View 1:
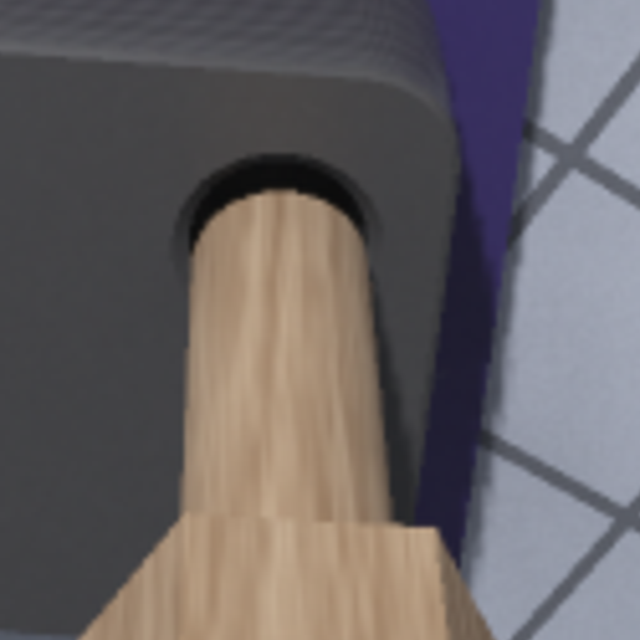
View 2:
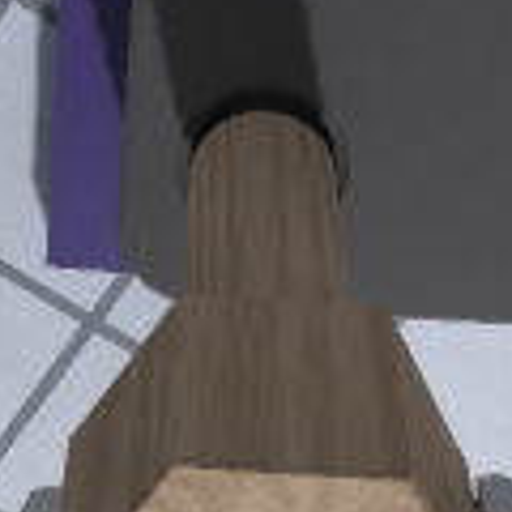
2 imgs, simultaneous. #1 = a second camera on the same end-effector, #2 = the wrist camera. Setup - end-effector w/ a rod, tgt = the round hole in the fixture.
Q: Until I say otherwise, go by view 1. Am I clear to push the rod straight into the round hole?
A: Yes. It's lined up and straight, so push it straight in.
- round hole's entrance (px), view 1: [278, 248]
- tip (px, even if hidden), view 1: [279, 263]
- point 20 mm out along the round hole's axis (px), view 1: [281, 368]
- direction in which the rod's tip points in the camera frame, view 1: [-0.01, -0.33, 0.94]
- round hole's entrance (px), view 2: [262, 165]
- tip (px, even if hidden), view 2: [262, 174]
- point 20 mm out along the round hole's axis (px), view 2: [264, 243]
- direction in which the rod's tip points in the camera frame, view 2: [-0.01, -0.19, 0.98]
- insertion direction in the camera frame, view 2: [-0.01, -0.19, 0.98]
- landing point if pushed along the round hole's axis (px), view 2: [261, 165]
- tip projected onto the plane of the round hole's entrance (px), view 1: [279, 248]
